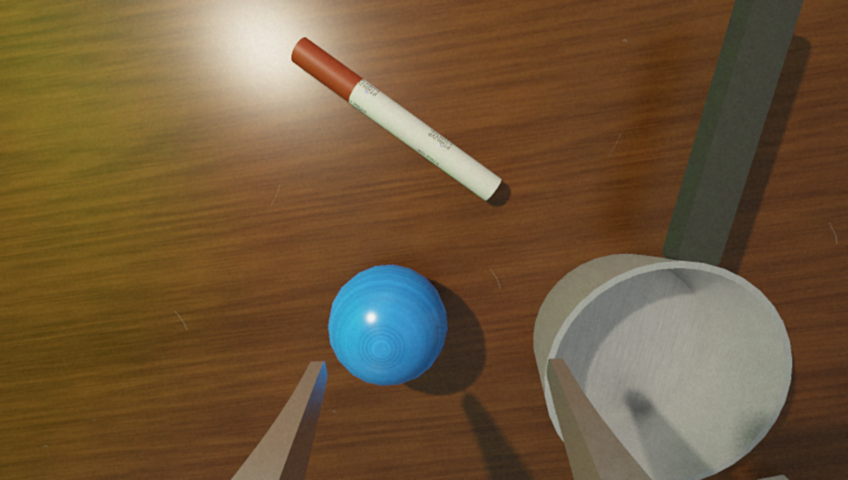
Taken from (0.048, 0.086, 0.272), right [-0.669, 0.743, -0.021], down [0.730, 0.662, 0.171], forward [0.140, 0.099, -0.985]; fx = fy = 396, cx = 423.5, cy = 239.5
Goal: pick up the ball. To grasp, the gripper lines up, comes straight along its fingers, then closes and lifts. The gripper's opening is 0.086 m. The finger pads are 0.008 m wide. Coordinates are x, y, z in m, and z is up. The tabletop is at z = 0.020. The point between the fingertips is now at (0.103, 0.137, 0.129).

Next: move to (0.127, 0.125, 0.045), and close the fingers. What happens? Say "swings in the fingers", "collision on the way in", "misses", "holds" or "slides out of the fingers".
holds
